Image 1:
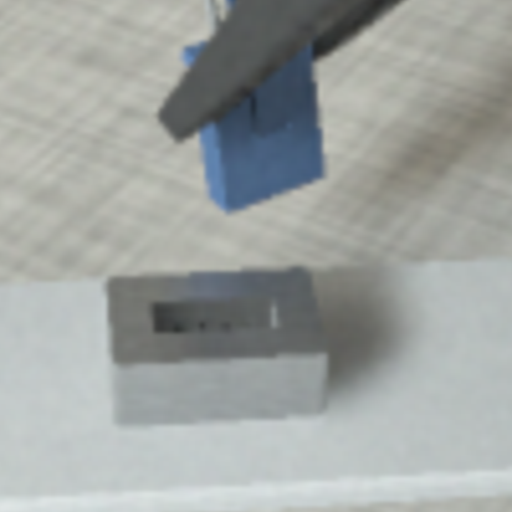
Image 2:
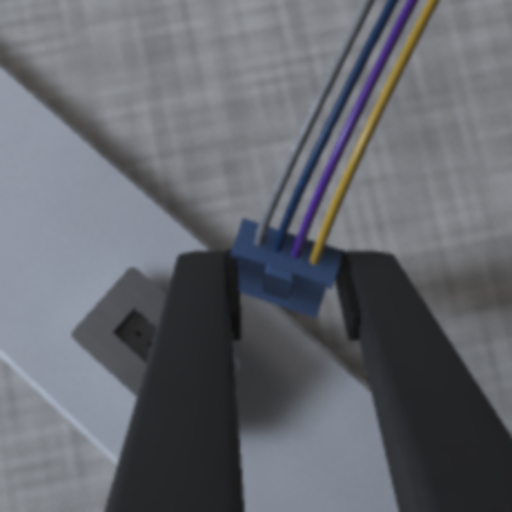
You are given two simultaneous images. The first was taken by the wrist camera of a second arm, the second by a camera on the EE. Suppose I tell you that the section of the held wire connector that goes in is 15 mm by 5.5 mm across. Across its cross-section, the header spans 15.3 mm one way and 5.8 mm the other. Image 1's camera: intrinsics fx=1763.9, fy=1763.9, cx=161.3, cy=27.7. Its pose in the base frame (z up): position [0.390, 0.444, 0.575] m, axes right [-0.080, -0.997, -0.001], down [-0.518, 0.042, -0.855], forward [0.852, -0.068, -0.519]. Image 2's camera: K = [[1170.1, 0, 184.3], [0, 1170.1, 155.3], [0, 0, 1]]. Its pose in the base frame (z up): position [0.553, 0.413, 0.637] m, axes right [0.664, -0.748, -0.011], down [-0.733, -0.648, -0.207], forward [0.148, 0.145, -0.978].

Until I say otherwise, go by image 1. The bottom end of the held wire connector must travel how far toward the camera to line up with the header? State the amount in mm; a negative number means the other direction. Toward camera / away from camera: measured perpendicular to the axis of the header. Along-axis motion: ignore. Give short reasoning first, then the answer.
Lower end at (267, 188), header at (214, 314)
Gap along the axis ≈ 2.5 mm
Pushed straight in, it lands at (267, 204)
Its miss has a component of 111.8 px away from the camera
Scale that way ≈ 4.92 px/mm
Offset = 111.8 / 4.92 = 22.7 mm
Answer: 22.7
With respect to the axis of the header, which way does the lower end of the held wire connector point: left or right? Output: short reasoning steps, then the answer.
Lower end at (267, 188)
10 mm back along its center line: (259, 122)
If it were straight, that would be at (270, 126)
The difference has a component of 10.7 px left
At about 7.7 px/mm, that's 10.7 / 7.7 = 1.4 mm
Its top leans asin(1.4 / 10) = 8° that way, so its lower end points right
Answer: Right
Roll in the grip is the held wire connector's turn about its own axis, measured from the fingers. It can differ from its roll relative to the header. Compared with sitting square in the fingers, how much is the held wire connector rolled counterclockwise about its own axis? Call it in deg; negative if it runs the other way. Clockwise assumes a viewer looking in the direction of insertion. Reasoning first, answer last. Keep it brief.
Across its lower end, its midline runs from (218, 207) to (315, 170)
Square in the fingers, that would run from (230, 214) to (303, 164)
So it's rolled about 19° clockwise
Answer: -19
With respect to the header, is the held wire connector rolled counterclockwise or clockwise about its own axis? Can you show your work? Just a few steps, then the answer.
Across its lower end, its midline runs from (218, 207) to (315, 170)
Matched to the header, that would run from (211, 197) to (323, 180)
So it's rolled about 22° counterclockwise
Answer: Counterclockwise
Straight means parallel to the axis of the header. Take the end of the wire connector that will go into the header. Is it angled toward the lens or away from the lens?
Toward the lens
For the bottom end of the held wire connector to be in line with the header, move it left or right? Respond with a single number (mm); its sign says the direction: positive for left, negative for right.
6.3
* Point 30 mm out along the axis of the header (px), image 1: (218, 111)
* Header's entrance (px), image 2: (155, 349)
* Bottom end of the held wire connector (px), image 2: (279, 290)
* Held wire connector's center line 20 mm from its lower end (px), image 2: (286, 256)
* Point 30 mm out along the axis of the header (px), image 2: (148, 340)
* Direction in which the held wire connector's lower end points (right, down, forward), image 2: [0.02, 0.37, 0.93]
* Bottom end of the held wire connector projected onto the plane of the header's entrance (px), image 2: (278, 291)
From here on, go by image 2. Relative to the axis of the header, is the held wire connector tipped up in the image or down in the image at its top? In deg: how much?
Up, 10°
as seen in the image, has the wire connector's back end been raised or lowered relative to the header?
it's been raised.
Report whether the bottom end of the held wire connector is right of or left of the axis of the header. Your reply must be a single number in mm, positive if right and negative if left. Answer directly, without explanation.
21.4
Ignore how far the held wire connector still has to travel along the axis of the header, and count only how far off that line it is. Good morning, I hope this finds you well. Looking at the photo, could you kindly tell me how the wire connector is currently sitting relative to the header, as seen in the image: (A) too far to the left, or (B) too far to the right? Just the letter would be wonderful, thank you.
B
